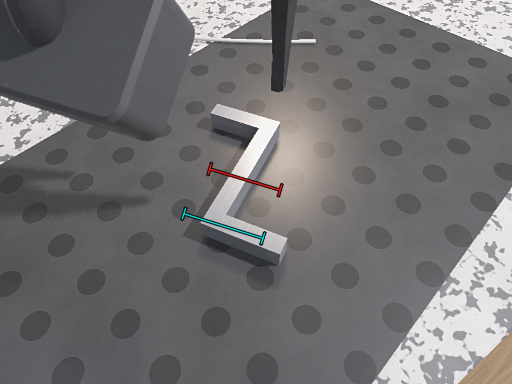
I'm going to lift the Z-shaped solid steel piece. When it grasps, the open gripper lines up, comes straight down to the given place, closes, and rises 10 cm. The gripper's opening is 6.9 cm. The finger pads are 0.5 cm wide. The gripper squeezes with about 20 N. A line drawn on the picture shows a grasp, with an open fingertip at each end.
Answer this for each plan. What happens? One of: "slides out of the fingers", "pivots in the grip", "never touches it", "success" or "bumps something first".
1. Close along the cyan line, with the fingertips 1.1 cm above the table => bumps something first
